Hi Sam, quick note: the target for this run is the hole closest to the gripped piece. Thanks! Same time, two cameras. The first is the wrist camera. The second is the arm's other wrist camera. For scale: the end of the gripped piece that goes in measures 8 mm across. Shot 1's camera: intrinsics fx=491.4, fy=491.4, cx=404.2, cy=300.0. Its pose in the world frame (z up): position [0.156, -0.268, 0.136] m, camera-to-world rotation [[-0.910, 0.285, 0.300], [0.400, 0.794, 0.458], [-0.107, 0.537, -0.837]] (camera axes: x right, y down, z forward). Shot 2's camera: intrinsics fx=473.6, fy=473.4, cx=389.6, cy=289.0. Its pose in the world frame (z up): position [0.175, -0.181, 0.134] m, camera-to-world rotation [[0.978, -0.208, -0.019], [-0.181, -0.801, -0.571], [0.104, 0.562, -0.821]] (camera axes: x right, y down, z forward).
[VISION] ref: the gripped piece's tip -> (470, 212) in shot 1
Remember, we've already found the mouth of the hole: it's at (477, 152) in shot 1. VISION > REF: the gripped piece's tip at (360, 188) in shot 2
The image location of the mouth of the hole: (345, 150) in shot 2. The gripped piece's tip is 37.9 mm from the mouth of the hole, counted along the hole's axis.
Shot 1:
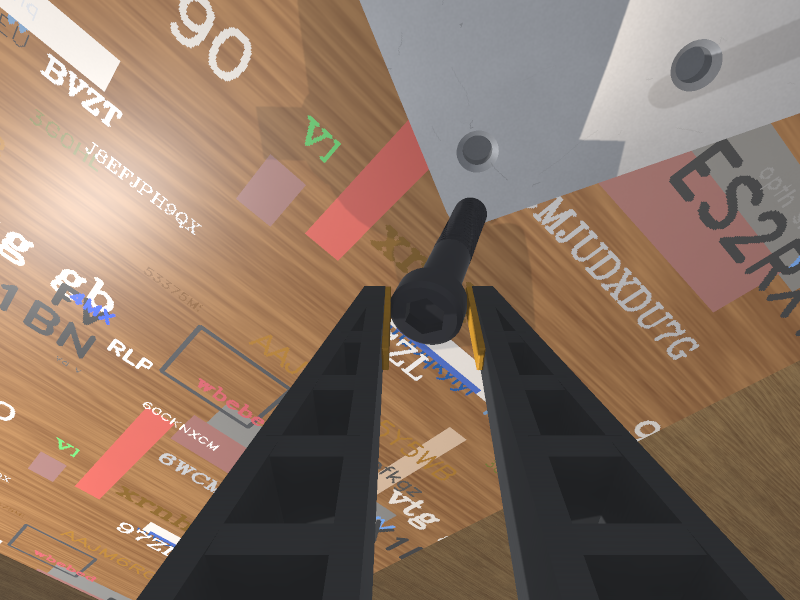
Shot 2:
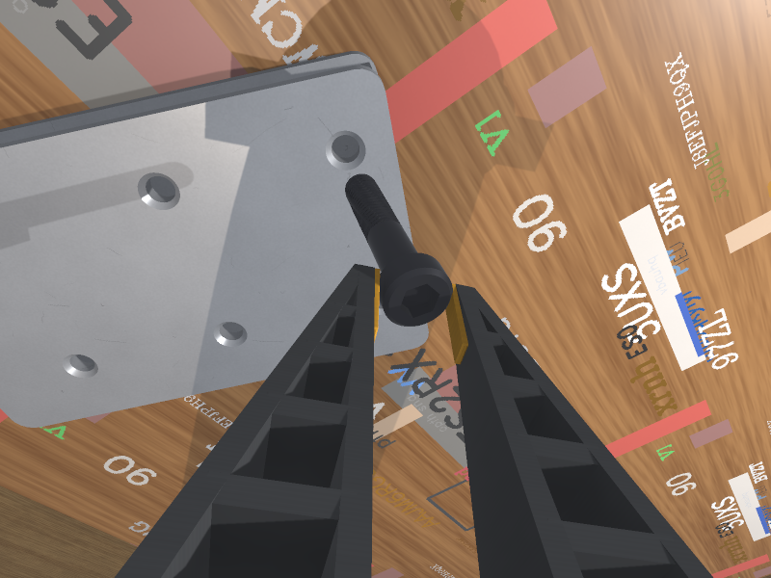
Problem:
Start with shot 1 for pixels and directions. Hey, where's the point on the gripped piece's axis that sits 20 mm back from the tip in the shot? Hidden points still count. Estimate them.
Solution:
(454, 249)
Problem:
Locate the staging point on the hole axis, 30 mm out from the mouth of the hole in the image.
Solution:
(479, 186)
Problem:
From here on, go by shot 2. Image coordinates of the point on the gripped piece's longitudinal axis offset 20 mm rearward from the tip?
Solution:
(381, 228)
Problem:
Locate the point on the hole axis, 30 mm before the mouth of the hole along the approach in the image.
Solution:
(348, 188)
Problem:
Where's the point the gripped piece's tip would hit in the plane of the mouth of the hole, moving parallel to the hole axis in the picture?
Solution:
(354, 140)
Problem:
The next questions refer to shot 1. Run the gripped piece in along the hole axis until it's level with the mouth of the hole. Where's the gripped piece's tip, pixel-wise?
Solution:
(470, 163)
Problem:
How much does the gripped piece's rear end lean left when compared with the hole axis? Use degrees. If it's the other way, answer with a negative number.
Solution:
10
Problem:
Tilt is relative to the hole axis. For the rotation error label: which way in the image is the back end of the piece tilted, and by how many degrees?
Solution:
Left, 10°
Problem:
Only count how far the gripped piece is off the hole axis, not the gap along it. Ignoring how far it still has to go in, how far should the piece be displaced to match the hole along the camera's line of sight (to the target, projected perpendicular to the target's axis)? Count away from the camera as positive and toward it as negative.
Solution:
-3.4 mm
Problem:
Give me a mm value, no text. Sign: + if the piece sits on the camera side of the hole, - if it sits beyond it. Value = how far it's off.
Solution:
-3.4
